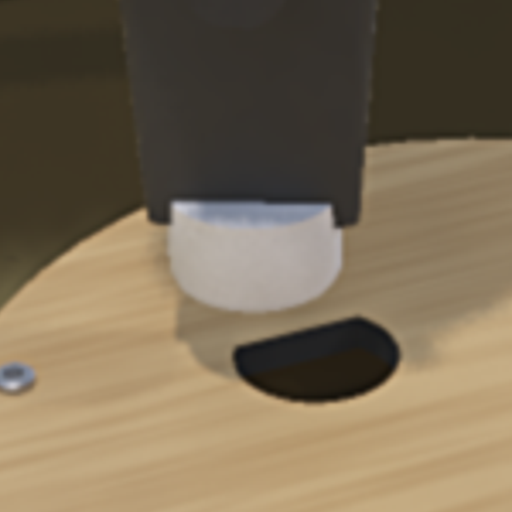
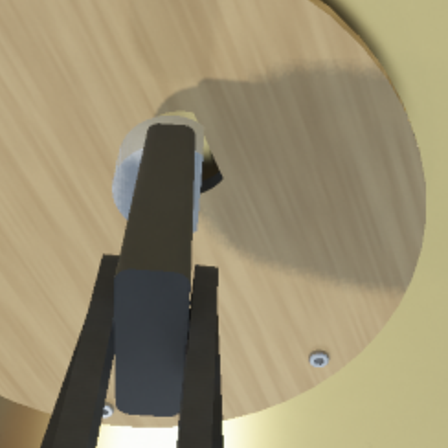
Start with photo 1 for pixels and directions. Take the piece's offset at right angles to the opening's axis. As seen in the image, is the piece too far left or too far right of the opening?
Too far left

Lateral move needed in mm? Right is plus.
7.1 mm

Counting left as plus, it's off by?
7.1 mm

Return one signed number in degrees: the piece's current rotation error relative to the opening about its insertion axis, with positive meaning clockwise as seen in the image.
26

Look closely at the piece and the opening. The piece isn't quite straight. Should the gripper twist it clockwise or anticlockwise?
anticlockwise

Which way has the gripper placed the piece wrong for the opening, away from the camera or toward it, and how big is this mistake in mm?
Toward the camera, 1.1 mm.

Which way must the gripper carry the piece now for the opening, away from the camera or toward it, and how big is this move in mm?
Away from the camera, 1.1 mm.

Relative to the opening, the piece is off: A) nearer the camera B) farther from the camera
A
